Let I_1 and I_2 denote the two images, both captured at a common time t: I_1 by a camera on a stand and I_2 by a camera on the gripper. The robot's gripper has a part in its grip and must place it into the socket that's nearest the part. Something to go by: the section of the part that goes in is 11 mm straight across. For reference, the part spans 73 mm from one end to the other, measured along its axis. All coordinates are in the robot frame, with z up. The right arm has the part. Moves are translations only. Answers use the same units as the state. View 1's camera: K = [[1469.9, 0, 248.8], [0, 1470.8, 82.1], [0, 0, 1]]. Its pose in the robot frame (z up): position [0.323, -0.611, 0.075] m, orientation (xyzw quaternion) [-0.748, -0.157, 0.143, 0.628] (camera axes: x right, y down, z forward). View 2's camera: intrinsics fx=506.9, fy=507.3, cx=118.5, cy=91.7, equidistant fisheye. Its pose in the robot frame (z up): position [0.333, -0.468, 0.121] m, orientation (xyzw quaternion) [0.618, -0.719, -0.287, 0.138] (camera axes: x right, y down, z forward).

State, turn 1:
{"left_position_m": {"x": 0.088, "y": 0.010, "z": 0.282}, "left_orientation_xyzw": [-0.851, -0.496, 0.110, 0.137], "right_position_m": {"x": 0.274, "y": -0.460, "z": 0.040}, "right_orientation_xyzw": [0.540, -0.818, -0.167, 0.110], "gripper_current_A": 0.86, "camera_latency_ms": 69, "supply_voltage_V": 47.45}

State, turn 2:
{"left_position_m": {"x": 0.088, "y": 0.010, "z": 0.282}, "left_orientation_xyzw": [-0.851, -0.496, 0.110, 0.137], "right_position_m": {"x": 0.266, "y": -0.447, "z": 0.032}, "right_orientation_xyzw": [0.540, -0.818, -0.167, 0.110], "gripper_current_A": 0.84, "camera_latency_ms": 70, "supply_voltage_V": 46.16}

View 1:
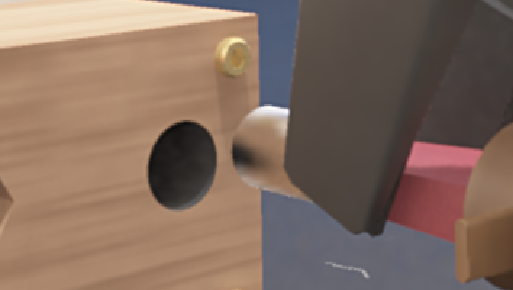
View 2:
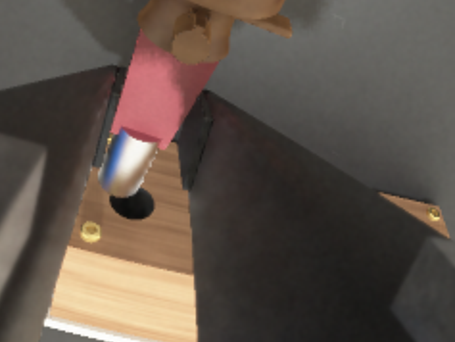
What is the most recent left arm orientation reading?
[-0.851, -0.496, 0.110, 0.137]
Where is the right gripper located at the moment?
{"x": 0.266, "y": -0.447, "z": 0.032}
